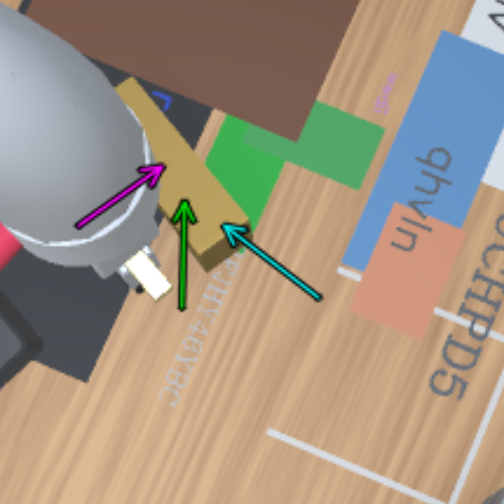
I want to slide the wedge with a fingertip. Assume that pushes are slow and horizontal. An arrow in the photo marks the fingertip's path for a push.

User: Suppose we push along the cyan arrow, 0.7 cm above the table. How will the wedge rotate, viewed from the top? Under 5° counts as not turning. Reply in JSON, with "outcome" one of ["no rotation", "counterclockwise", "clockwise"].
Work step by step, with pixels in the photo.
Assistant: The push goes from (318, 297) to (224, 226).
In the photo, it goes mostly left.
The center of mass is at (184, 190). Projected to the push's height, it's at (185, 195).
The push's line passes through the center of mass.
Pushing left, through the center of mass, slides it with almost no turn.
Answer: {"outcome": "no rotation"}
